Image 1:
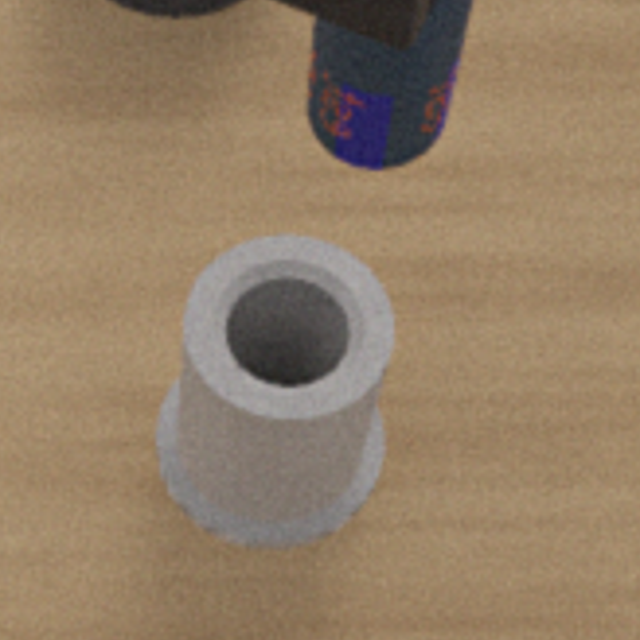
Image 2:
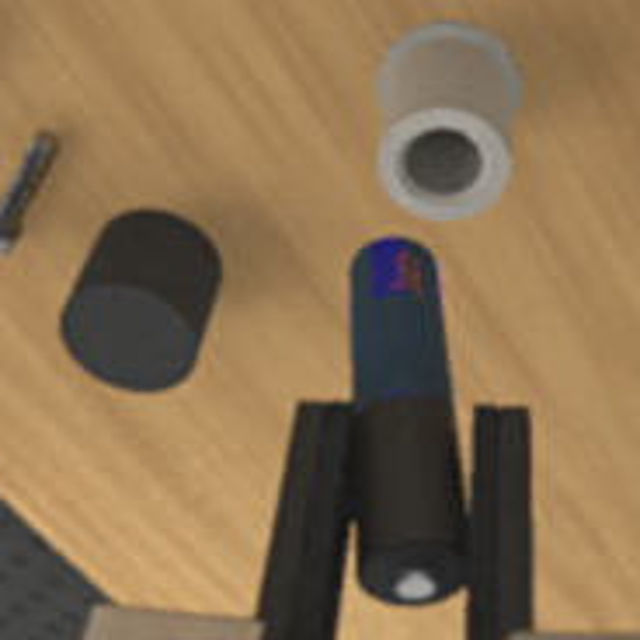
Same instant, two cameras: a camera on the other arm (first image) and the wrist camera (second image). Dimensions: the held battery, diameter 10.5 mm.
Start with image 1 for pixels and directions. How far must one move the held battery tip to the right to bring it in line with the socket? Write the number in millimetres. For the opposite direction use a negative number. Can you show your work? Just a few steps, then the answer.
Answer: Tip at (376, 109), socket at (288, 325)
Gap along the axis ≈ 26.4 mm
Pushed straight in, it lands at (338, 293)
Its miss has a component of 42.6 px to the right
Scale that way ≈ 11.43 px/mm
Offset = 42.6 / 11.43 = 3.7 mm
Final answer: -3.7
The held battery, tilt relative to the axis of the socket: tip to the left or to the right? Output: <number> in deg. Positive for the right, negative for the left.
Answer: +2
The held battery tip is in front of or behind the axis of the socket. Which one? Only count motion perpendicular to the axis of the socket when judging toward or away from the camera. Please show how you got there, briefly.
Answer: Image 1: tip at (376, 109), socket at (288, 325)
Image 2: tip at (393, 270), socket at (443, 166)
Let g be the gap along the axis, d the offset away from image 1's camera, and s the offset to the right in image 1
s ≈ 3.7 mm
In image 1 it looks 16.7 mm out along the axis: 0.5 g + 0.86 d - 0.02 s = 16.7
In image 2 it looks -5.0 mm across the axis (right is positive): -0.94 d - 0.34 s = -5.0
Solving: g = 26.7 mm, d = 4.0 mm
Final answer: behind
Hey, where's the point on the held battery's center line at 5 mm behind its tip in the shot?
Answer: (382, 73)
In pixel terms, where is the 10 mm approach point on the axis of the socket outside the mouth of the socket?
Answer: (299, 264)
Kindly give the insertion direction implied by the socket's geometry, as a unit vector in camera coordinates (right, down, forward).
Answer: [0.00, 0.34, 0.94]
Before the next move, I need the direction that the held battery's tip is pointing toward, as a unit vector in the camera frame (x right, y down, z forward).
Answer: [0.06, 0.23, 0.97]
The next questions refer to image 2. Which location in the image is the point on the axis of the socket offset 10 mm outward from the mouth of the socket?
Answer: (440, 208)
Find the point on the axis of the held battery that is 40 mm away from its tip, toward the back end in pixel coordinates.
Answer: (412, 541)
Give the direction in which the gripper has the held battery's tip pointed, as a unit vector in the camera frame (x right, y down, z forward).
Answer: [-0.02, -0.51, 0.86]
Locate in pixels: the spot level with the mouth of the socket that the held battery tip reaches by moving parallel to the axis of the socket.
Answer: (407, 151)
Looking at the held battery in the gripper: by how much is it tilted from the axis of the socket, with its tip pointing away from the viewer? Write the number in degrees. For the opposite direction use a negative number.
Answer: +1
